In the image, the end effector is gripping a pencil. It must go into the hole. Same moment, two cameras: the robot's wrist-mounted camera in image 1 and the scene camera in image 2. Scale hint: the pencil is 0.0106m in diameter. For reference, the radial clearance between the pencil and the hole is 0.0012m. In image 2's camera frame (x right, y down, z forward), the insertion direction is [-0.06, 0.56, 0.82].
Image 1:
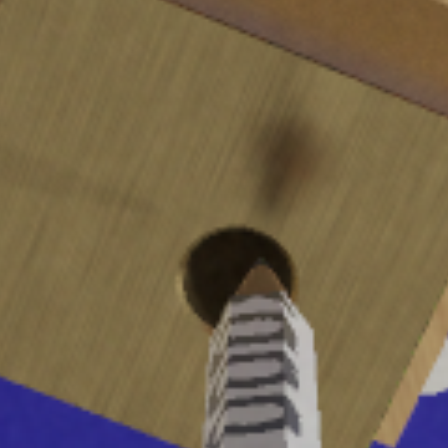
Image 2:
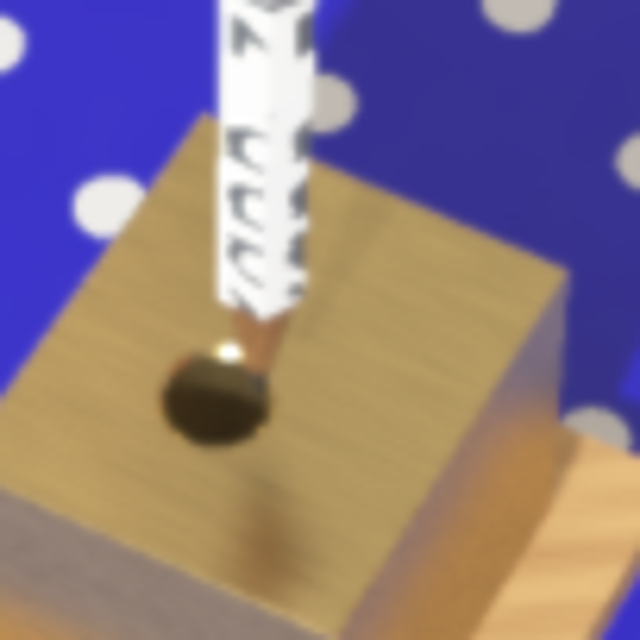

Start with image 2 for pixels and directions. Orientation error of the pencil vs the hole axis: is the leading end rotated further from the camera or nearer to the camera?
Further

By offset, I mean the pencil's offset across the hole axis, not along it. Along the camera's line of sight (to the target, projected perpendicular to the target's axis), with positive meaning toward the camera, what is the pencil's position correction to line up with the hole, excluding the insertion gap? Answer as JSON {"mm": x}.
{"mm": -4}

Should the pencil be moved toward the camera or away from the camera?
away from the camera

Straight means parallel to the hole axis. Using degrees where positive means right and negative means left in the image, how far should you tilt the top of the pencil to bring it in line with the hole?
-2°

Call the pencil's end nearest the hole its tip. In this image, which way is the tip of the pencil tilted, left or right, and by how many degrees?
Left, 2 degrees
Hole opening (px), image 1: (237, 284)
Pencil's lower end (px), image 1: (261, 262)
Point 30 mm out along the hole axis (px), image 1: (218, 386)
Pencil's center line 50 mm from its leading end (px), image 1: (261, 432)
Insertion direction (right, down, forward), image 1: [0.06, -0.44, 0.90]
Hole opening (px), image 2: (217, 397)
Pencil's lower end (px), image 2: (259, 390)
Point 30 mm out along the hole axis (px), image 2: (210, 247)
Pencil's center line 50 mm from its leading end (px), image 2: (264, 149)
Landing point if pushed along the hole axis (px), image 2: (260, 424)
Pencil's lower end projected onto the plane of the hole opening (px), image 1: (264, 240)
